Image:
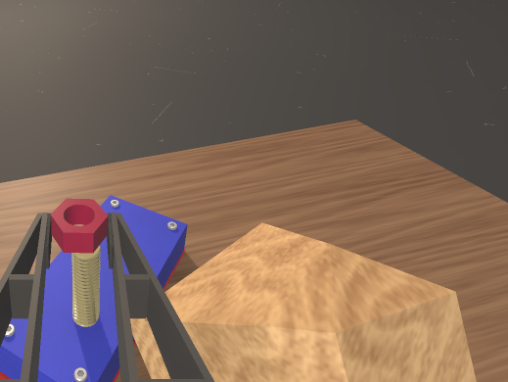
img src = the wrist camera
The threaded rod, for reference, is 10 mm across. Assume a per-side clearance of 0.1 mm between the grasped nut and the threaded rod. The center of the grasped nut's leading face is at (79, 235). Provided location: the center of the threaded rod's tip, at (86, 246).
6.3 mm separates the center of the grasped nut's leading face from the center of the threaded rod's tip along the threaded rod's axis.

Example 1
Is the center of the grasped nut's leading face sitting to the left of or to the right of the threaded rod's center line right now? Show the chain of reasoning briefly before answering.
Leading end at (79, 235), threaded rod at (86, 246)
Gap along the axis ≈ 6.3 mm
Pushed straight on, it lands at (79, 249)
Its miss has a component of 7.2 px to the left
Scale that way ≈ 2.97 px/mm
Offset = 7.2 / 2.97 = 2.4 mm
Answer: left

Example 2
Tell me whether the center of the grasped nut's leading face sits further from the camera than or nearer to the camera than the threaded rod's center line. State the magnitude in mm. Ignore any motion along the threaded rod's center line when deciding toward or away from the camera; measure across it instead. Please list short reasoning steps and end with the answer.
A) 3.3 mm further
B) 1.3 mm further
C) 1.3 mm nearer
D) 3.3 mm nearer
Leading end at (79, 235), threaded rod at (86, 246)
Gap along the axis ≈ 6.3 mm
Pushed straight on, it lands at (79, 249)
Its miss has a component of 2.8 px nearer to the camera
Scale that way ≈ 2.22 px/mm
Offset = 2.8 / 2.22 = 1.3 mm
Answer: C

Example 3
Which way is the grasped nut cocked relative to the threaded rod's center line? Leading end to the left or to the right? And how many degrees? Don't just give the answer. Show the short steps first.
Leading end at (79, 235)
10 mm back along its center line: (79, 211)
If it were straight, that would be at (79, 211)
The difference has a component of 0.2 px to the right
At about 3.13 px/mm, that's 0.2 / 3.13 = 0.1 mm
Its rear end leans asin(0.1 / 10) = 1° that way, so its leading end points to the left
Answer: left, 1°
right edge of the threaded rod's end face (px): (100, 246)
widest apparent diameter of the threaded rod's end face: 28 px
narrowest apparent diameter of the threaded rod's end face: 21 px
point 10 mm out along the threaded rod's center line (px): (86, 223)
